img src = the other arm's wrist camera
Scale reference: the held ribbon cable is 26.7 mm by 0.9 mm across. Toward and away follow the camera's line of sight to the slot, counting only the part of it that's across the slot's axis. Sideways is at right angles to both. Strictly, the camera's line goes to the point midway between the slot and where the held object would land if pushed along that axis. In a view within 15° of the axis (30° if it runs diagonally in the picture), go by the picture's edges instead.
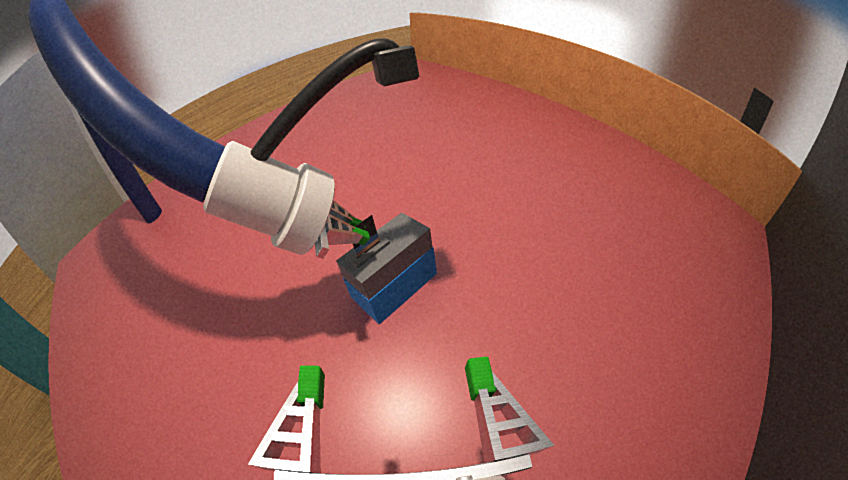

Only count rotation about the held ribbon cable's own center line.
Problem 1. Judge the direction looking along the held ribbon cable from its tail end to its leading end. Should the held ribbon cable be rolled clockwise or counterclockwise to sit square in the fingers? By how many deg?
Clockwise, 26.4 degrees

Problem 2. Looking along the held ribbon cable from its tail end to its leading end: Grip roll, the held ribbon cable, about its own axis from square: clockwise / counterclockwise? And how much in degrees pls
Counterclockwise, 26.4 degrees

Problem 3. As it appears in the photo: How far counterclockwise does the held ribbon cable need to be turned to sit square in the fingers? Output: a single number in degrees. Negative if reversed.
-26.4
